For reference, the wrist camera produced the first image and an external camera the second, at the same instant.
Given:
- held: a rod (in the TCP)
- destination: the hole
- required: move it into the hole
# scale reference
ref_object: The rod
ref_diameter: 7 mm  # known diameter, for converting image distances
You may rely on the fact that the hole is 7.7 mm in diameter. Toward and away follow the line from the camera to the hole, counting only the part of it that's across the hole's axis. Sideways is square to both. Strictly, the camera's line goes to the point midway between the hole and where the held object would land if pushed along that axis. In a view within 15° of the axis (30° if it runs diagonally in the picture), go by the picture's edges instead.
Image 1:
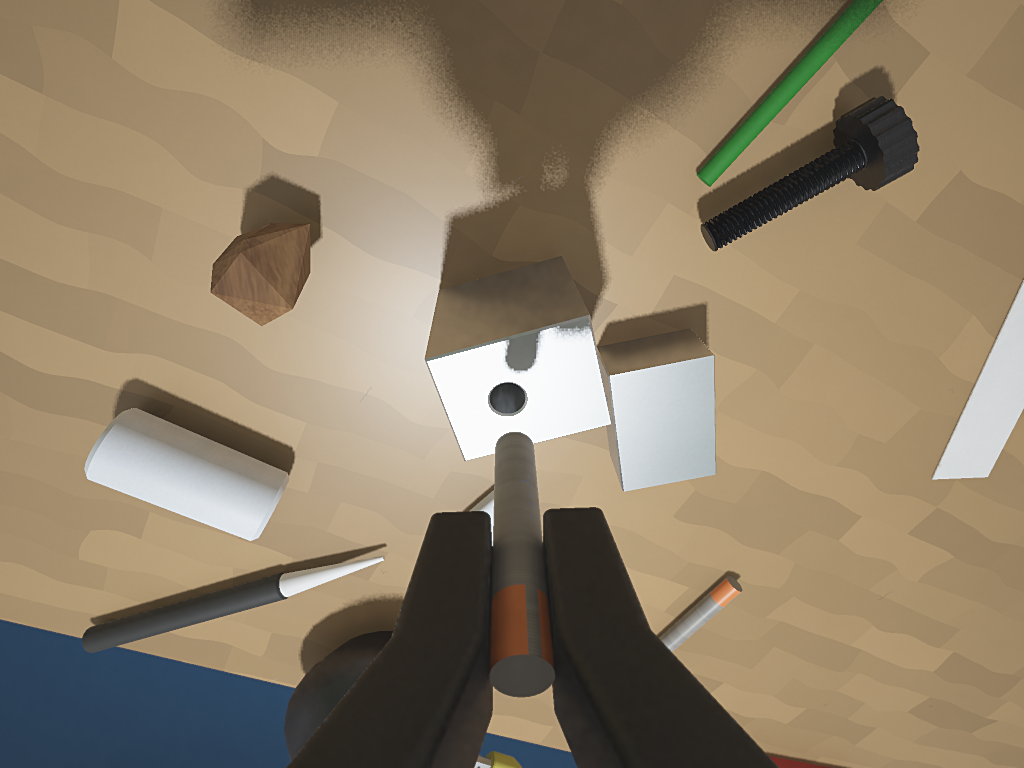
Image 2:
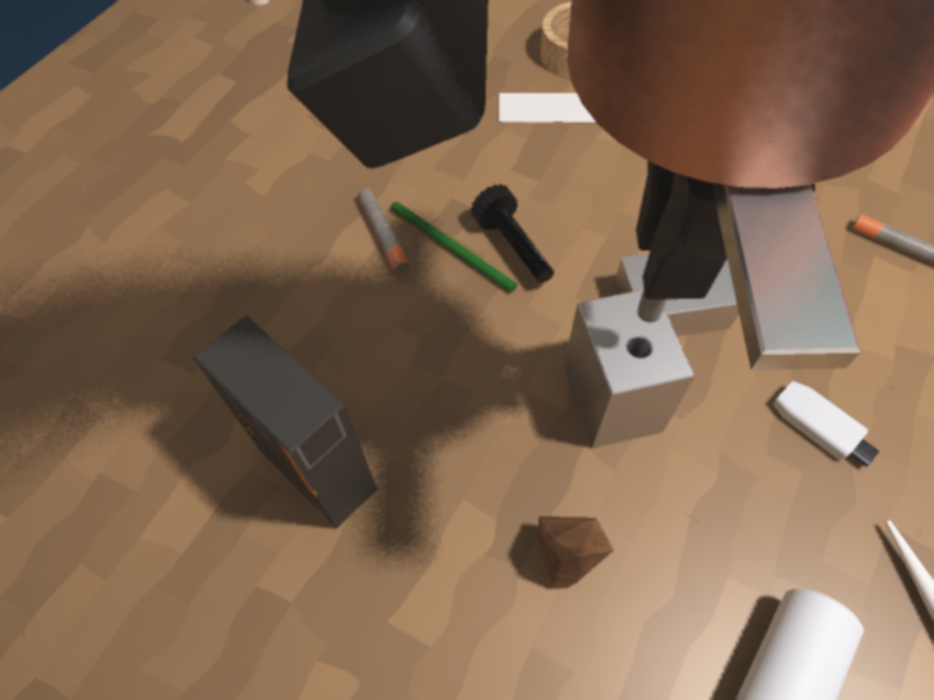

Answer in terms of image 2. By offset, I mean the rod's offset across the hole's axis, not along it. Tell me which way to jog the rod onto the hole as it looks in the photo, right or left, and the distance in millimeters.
Right, 1.0 millimeters
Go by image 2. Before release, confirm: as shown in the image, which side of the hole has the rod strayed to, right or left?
Left
